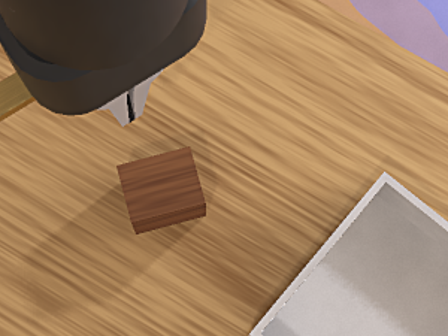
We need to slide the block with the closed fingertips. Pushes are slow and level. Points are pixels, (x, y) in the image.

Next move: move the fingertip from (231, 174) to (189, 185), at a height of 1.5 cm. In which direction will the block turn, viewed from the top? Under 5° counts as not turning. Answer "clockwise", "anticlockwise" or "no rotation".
no rotation
